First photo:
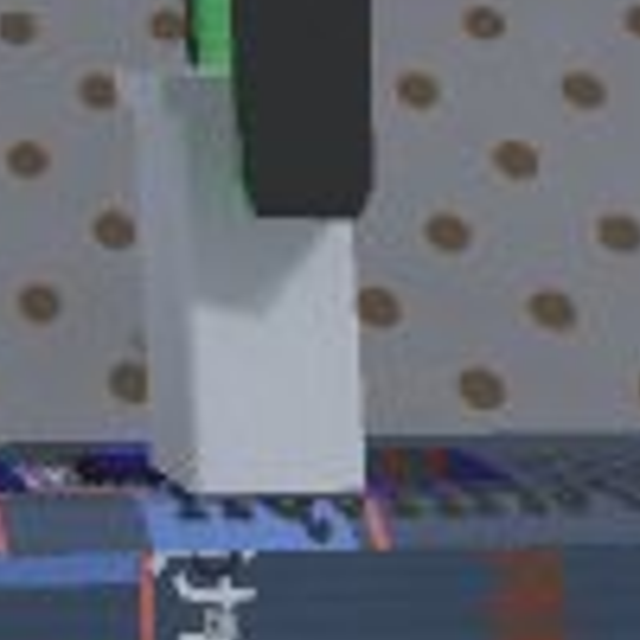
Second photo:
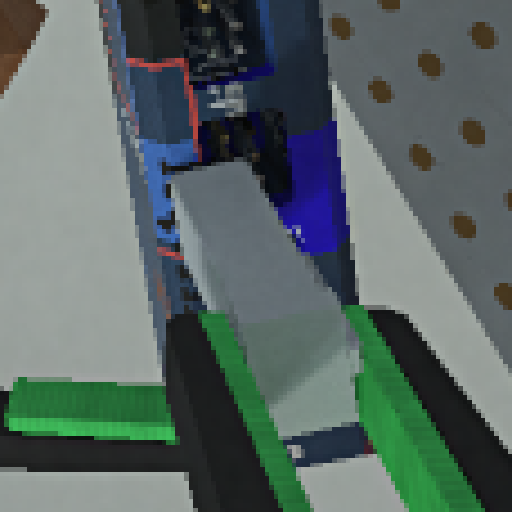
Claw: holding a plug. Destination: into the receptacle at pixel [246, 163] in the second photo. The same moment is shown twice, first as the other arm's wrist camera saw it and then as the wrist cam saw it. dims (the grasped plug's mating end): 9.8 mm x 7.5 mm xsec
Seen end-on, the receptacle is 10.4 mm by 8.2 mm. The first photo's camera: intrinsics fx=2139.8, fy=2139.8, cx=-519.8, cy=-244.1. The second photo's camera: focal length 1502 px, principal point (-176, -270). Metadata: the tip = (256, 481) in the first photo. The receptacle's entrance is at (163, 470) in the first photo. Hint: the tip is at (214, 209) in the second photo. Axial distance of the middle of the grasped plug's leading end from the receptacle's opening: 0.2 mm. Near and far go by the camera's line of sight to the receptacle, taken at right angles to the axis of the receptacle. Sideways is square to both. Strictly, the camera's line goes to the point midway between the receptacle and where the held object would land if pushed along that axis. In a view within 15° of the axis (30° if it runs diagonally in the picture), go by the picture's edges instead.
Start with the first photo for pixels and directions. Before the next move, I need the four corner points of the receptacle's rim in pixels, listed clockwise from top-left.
(54, 455), (228, 451), (280, 487), (95, 491)
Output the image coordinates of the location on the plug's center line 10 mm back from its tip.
(247, 300)
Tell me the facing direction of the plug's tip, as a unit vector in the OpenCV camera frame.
[0.02, 1.00, -0.10]
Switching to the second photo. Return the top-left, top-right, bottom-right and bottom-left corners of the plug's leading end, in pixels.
(166, 173), (245, 155), (261, 244), (183, 262)
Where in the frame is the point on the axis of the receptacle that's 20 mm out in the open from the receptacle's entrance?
(321, 299)
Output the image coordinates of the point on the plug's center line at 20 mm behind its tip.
(288, 350)
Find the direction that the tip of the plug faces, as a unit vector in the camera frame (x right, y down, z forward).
[-0.05, -0.26, 0.96]
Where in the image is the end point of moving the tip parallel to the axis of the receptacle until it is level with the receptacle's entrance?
(213, 208)
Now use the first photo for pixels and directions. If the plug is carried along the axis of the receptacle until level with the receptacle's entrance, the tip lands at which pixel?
(256, 485)
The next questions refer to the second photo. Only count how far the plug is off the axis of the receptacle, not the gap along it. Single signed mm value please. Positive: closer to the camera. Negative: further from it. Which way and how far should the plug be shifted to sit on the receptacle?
2.8
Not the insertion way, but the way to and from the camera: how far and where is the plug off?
2.8 mm too far from the camera
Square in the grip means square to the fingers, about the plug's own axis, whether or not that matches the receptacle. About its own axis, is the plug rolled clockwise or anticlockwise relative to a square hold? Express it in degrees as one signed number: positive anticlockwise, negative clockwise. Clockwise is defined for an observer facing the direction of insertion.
+12
